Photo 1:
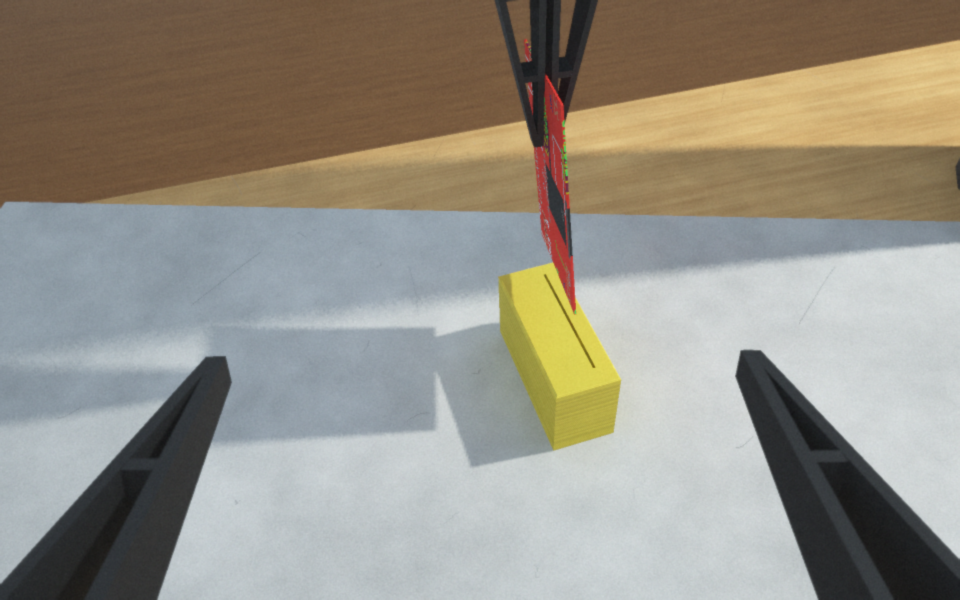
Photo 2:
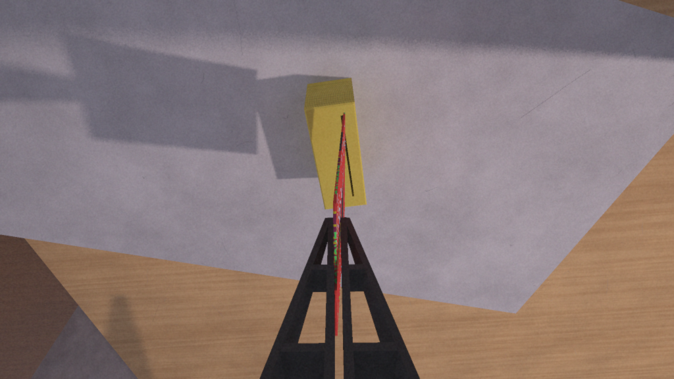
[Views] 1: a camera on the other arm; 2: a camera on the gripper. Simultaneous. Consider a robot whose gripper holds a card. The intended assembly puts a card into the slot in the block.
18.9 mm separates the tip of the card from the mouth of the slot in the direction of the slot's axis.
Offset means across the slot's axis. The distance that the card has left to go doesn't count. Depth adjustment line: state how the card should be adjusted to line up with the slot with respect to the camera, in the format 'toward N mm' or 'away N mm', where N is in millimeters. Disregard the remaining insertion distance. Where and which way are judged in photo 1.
toward 7.7 mm
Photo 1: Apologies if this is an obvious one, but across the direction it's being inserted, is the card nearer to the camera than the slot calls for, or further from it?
further
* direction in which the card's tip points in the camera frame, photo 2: [0.05, -0.49, 0.87]
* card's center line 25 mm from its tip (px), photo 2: (342, 186)
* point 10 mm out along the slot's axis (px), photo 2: (348, 168)
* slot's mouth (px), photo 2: (347, 159)
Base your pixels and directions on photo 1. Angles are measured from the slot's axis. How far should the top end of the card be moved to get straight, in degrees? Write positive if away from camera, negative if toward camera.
-6°
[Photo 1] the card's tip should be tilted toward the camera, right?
no
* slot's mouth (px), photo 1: (568, 318)
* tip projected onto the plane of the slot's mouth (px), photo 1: (556, 304)
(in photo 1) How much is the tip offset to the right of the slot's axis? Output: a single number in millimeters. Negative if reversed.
-5.1
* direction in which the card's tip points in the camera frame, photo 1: [0.12, 0.76, 0.64]
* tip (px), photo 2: (344, 163)
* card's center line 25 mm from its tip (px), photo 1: (553, 220)
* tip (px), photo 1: (557, 272)
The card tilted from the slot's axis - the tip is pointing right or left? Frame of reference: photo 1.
right
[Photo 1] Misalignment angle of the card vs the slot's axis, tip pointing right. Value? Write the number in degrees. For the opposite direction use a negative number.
+6
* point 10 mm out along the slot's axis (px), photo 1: (569, 301)
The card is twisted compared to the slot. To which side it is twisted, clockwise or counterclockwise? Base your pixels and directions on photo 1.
Clockwise
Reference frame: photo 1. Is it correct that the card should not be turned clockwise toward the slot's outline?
Yes
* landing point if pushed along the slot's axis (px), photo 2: (343, 145)
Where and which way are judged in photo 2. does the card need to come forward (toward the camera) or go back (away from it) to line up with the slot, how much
back, 9.0 mm
